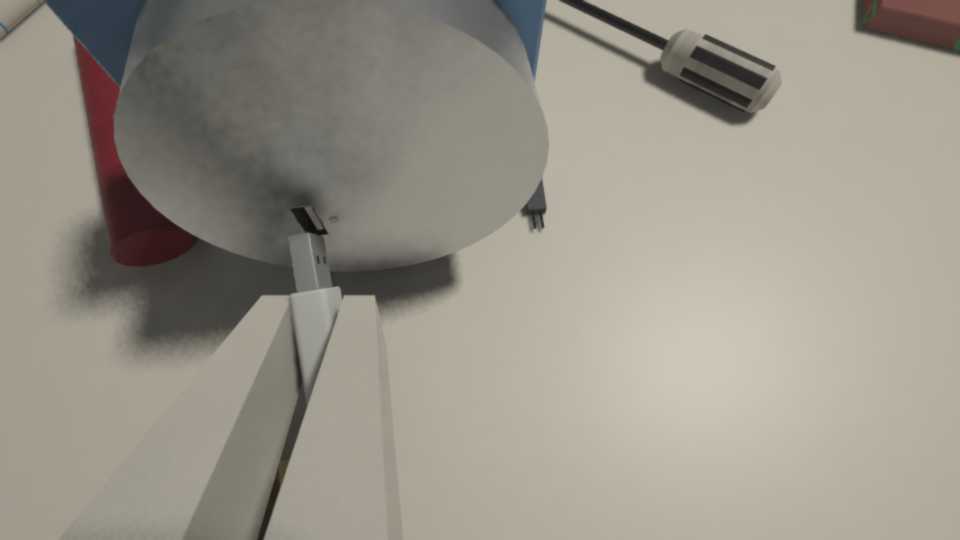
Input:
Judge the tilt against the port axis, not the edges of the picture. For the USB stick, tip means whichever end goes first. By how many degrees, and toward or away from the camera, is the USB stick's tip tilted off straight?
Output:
24.0 degrees, toward the camera.
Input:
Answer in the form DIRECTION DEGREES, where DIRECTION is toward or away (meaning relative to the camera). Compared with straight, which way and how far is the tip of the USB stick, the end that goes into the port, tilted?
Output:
toward 24.0
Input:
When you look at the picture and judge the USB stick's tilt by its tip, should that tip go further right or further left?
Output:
The tip should go further right.
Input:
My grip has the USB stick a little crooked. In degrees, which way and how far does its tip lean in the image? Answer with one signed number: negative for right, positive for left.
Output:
9.0°
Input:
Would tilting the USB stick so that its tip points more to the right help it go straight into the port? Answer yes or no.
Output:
yes
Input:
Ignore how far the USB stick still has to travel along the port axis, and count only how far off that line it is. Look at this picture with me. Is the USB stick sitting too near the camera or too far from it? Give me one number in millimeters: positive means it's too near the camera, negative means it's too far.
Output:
+2 mm
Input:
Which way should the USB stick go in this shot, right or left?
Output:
It should go right.
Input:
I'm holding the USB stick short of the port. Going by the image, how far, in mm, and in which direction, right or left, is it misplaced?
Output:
1 mm, left
